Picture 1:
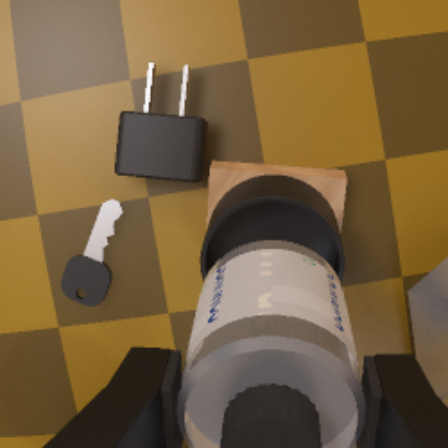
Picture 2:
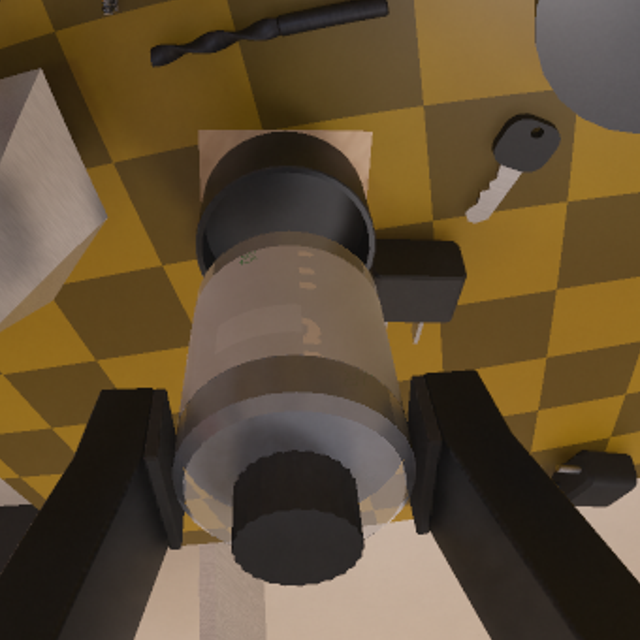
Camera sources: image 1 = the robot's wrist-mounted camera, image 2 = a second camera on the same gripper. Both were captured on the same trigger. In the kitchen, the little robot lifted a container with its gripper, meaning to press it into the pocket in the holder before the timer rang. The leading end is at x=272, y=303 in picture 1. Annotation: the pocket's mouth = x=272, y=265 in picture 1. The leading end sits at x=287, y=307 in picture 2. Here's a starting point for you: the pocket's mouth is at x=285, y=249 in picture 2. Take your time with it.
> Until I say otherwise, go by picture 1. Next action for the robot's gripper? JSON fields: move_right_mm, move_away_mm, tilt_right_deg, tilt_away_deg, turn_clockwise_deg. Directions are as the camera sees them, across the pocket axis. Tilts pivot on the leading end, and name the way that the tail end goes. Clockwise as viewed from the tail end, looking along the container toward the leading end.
{"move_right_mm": -0.3, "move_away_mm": -0.1, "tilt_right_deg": -1, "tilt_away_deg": -1, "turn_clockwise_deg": 0}
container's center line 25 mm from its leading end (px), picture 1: x=271, y=349
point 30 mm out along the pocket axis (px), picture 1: x=270, y=308
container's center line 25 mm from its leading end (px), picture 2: x=290, y=378
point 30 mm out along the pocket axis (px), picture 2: x=289, y=317
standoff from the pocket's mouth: 26.5 mm
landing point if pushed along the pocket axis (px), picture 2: x=284, y=249
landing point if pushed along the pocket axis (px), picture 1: x=273, y=266
